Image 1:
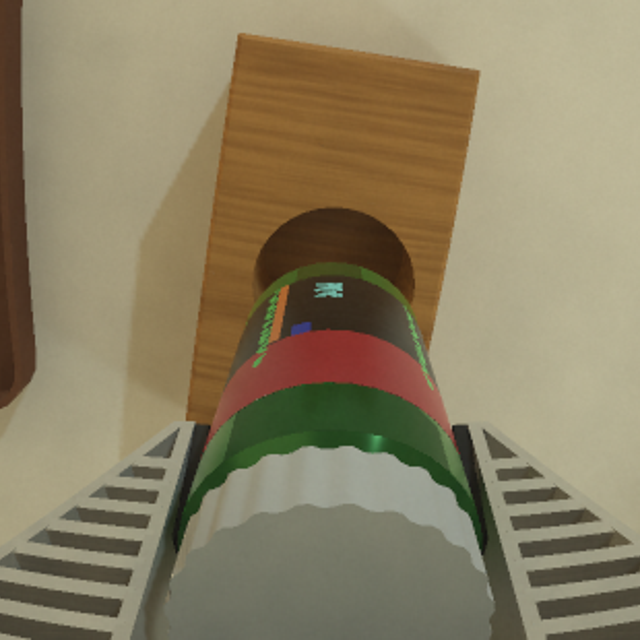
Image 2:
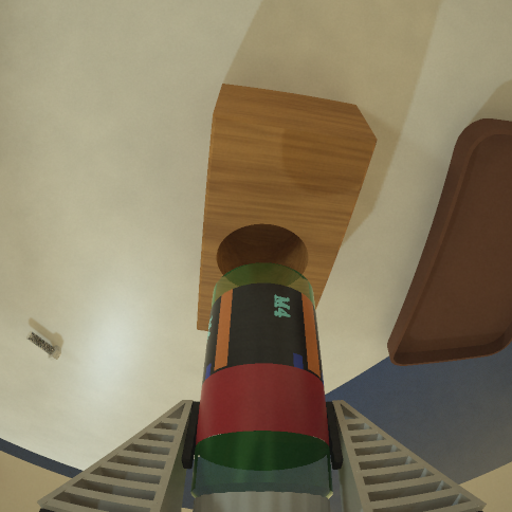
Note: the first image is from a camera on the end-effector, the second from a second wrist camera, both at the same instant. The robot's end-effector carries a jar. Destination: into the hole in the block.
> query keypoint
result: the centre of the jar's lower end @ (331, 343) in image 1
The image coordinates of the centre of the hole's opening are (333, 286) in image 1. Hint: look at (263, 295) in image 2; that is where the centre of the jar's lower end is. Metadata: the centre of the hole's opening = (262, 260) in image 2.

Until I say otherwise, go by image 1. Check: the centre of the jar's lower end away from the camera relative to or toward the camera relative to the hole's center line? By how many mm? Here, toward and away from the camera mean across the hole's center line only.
5.2 mm away

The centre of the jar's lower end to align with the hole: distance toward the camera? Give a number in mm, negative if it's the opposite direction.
5.2
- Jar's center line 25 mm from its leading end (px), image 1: (331, 392)
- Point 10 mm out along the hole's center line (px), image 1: (333, 299)
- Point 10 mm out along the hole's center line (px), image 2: (262, 276)
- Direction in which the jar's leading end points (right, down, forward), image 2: [0.02, -0.62, 0.79]
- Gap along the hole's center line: 24.8 mm
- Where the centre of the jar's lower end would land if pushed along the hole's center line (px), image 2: (263, 251)
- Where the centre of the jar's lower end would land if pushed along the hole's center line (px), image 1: (331, 306)
